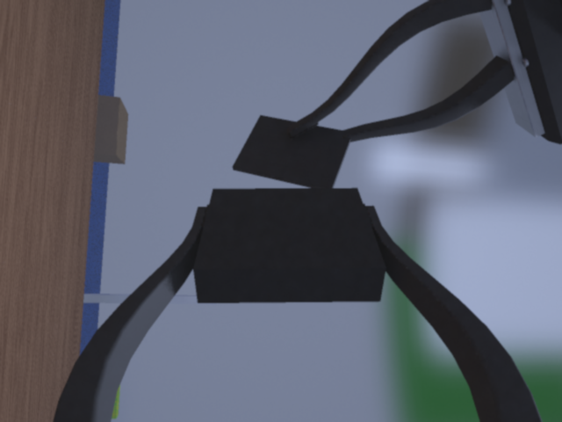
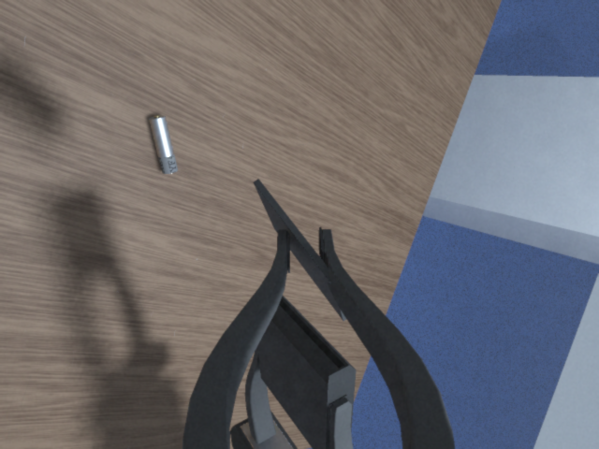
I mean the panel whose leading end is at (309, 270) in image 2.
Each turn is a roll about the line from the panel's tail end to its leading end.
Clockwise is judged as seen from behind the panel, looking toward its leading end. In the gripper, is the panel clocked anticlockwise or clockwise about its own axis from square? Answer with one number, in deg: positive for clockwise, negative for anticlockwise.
-32

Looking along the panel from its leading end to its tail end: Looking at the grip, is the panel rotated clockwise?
Yes

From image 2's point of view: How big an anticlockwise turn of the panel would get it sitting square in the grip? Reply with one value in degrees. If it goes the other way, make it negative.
-32

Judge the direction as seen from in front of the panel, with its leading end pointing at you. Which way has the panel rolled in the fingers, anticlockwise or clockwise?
Clockwise

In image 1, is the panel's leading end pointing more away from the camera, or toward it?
Toward
